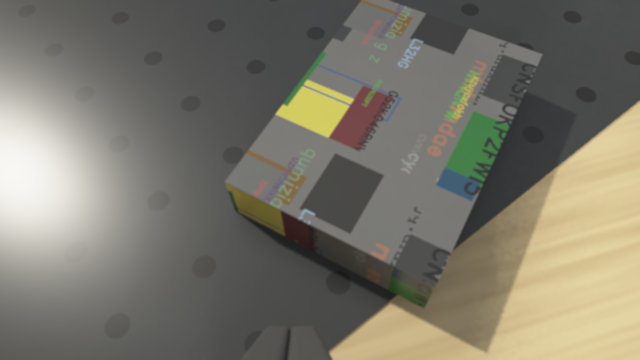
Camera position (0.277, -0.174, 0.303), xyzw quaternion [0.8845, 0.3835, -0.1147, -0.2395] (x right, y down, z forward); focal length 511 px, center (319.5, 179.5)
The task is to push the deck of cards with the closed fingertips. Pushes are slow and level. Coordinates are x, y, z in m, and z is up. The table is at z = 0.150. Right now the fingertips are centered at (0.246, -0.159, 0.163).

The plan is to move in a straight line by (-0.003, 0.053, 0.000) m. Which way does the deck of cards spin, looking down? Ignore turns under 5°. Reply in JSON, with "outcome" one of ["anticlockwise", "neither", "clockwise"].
{"outcome": "anticlockwise"}
